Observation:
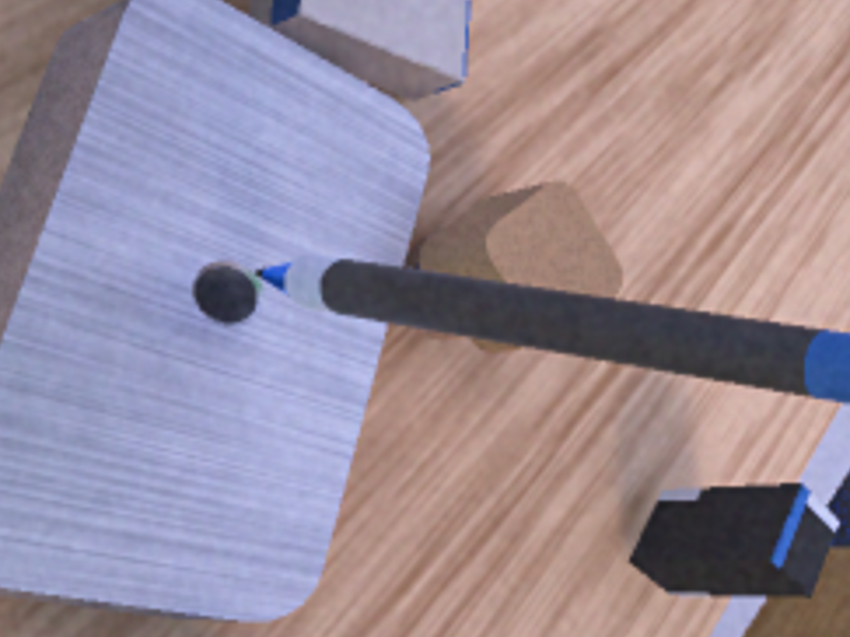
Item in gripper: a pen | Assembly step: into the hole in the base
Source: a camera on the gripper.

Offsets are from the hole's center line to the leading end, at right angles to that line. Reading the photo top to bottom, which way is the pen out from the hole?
Toward the top
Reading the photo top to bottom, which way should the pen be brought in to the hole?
Toward the bottom
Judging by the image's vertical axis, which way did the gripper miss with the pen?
Up
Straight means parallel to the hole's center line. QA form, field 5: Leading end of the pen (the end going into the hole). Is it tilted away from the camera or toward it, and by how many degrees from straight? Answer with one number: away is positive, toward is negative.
-2°
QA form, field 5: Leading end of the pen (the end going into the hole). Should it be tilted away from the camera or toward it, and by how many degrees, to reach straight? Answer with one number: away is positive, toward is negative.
2°
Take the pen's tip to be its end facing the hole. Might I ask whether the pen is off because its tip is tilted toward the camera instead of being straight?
Yes
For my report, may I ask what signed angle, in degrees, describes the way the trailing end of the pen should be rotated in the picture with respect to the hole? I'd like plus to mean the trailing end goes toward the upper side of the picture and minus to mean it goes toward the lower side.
+14°
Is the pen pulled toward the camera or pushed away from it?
pushed
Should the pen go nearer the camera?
Yes
